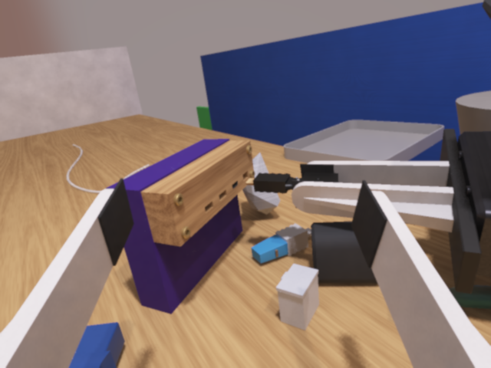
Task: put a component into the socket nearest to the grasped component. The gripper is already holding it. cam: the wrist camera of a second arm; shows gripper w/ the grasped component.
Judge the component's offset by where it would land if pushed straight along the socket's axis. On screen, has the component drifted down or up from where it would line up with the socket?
Up

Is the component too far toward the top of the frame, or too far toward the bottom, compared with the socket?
Too far toward the top

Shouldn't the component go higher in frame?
No

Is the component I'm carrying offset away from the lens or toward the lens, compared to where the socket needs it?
It's offset away from the lens.

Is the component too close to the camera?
No.
